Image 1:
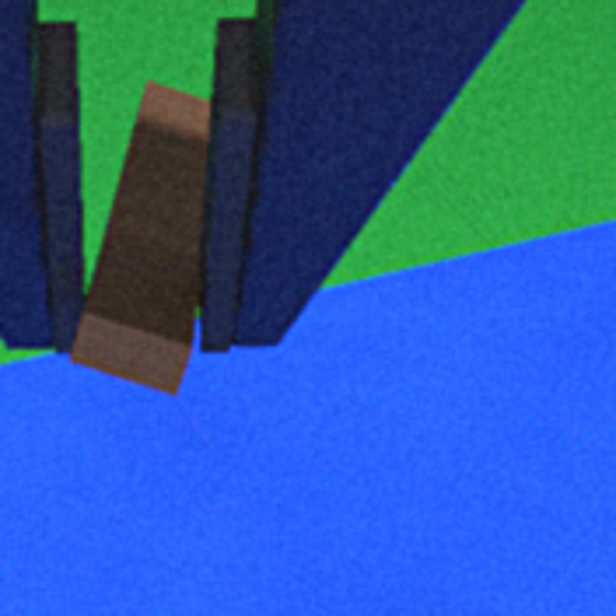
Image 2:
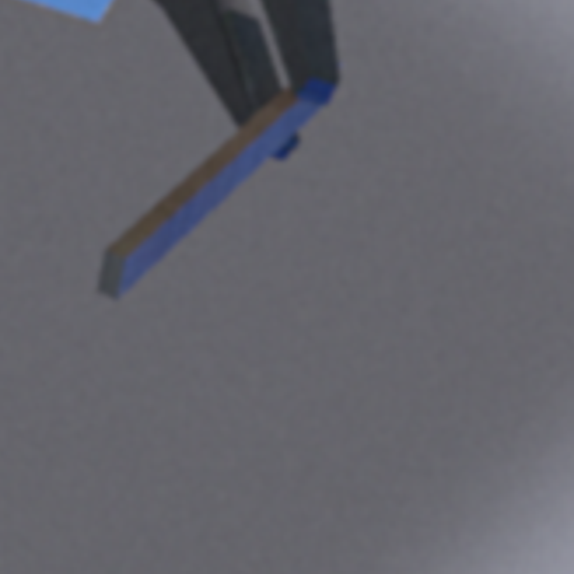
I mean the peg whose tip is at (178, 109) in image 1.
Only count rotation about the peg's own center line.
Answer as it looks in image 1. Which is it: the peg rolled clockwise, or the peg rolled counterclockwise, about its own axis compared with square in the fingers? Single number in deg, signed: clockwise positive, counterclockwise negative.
18.3
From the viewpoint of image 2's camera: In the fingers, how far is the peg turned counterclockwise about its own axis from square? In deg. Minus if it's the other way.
18.3
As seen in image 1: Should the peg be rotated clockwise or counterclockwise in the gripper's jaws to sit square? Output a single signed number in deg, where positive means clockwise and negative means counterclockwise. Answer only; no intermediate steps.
-18.3
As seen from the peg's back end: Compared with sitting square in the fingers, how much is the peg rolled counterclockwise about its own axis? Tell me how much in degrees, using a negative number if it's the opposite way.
-18.3
